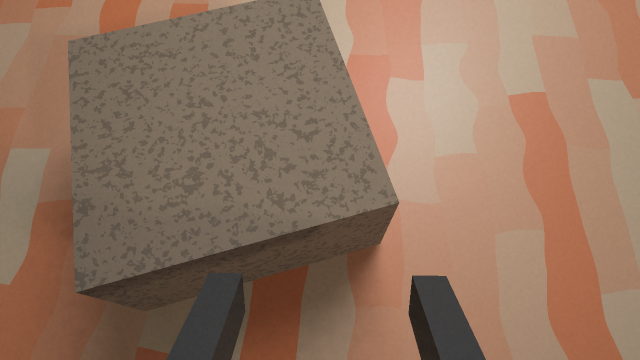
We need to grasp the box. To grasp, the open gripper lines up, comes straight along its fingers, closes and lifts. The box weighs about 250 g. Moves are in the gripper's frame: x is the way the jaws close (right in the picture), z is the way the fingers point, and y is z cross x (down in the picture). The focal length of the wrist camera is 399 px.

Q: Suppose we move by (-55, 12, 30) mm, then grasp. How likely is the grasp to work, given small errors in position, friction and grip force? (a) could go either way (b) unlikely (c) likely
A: b

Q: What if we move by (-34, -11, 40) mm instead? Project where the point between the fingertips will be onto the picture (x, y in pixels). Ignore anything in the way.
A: (239, 204)

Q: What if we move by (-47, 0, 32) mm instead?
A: (202, 239)

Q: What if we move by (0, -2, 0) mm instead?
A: (326, 288)

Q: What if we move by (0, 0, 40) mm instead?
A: (327, 230)

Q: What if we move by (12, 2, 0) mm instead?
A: (365, 300)

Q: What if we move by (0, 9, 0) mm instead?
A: (326, 318)

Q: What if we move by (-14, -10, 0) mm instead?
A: (277, 263)

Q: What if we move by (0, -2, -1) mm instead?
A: (326, 291)
